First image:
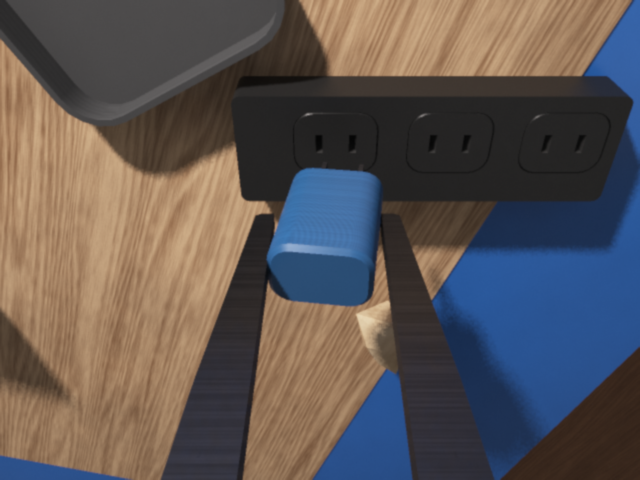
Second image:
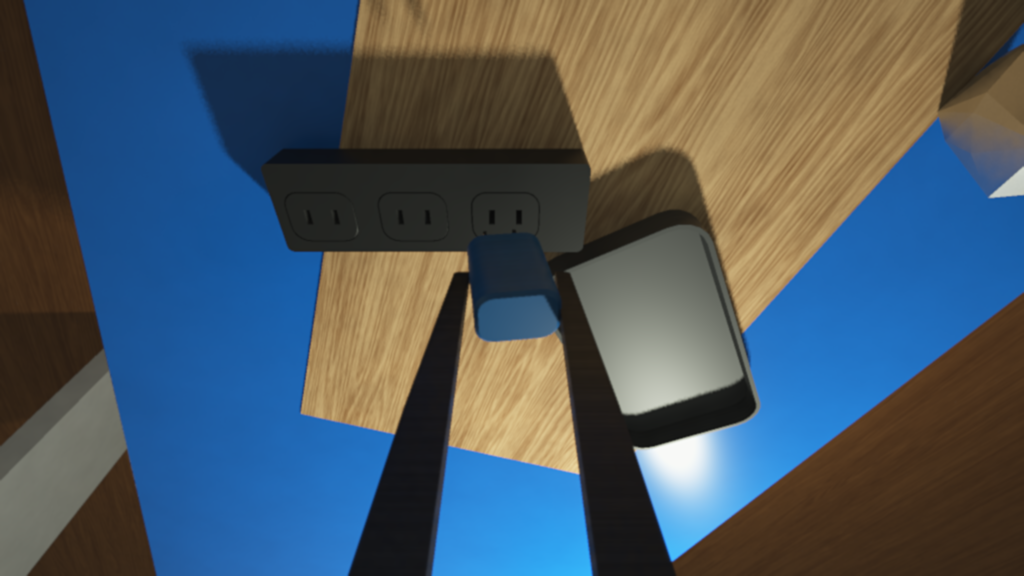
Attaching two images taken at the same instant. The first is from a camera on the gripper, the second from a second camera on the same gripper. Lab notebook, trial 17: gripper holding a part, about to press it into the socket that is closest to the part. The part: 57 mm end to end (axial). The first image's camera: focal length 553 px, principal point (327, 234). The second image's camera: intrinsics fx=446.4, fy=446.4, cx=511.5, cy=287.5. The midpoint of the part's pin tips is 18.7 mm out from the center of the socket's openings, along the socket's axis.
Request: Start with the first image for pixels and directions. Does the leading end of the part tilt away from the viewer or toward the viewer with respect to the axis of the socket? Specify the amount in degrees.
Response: 0°
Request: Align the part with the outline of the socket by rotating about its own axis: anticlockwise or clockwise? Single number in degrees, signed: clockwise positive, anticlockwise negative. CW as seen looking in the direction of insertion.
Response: 0
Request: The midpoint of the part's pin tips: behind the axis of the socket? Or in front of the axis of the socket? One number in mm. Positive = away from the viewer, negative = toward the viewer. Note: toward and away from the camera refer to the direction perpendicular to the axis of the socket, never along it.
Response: 0.6
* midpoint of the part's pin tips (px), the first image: (343, 170)
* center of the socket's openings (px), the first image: (335, 144)
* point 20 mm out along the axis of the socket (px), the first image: (336, 171)
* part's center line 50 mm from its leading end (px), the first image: (323, 262)
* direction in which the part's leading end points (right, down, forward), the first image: [0.13, -0.61, 0.78]
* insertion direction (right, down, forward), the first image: [0.00, -0.60, 0.80]
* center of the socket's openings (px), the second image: (505, 217)
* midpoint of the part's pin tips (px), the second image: (499, 236)
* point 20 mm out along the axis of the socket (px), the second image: (504, 238)
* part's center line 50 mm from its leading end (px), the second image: (515, 306)
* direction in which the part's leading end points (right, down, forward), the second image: [-0.13, -0.57, 0.81]
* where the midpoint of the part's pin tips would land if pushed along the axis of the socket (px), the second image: (500, 216)
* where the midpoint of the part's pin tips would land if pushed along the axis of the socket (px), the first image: (342, 145)
